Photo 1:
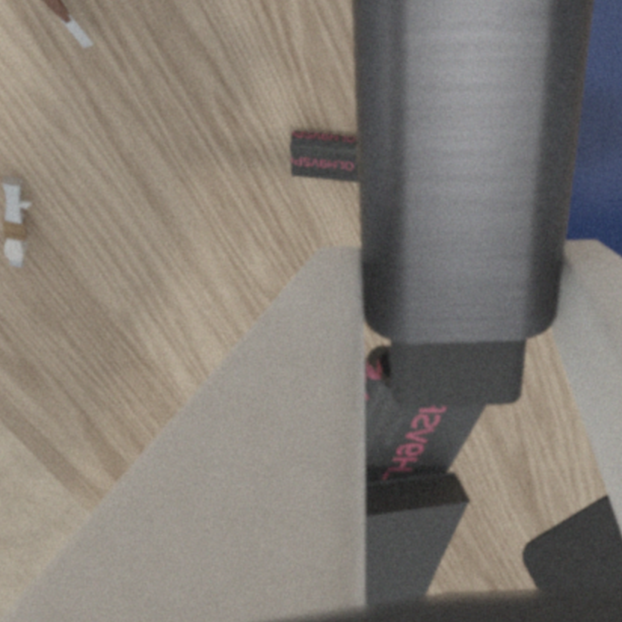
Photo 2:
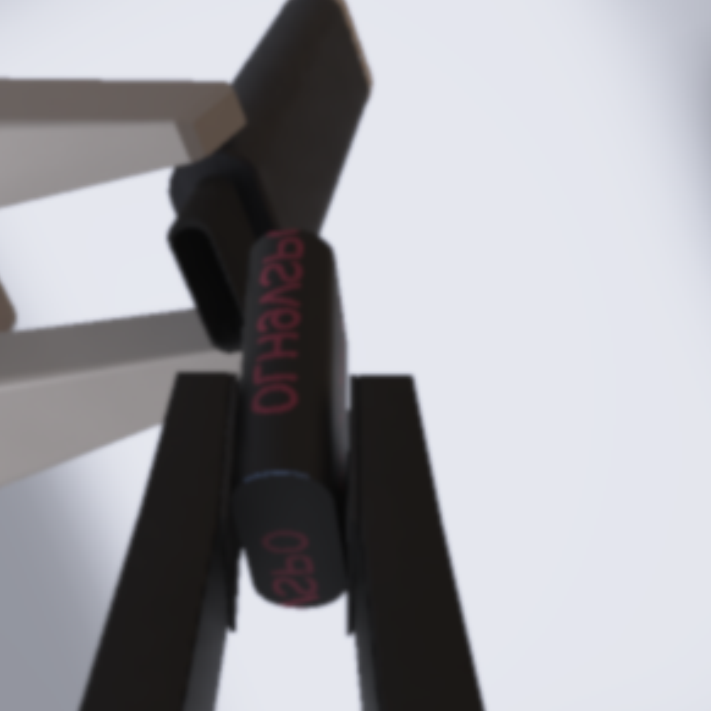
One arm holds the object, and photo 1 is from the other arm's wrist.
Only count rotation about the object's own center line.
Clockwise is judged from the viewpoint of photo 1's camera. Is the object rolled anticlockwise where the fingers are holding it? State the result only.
no

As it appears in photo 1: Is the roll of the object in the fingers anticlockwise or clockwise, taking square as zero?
clockwise

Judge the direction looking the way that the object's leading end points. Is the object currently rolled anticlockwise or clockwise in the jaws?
anticlockwise
